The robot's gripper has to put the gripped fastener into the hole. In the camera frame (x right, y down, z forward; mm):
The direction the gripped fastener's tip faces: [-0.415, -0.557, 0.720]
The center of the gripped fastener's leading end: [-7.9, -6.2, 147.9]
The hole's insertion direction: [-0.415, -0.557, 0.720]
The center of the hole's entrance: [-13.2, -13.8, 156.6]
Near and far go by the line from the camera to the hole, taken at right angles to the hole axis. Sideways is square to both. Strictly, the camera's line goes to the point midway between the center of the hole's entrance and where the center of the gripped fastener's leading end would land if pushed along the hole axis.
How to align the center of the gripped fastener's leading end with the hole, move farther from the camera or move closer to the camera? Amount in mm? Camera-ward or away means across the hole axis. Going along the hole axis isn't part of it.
Closer, 0.6 mm

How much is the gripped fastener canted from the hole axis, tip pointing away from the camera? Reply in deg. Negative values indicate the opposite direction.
0

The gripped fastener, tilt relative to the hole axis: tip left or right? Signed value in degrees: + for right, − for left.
0
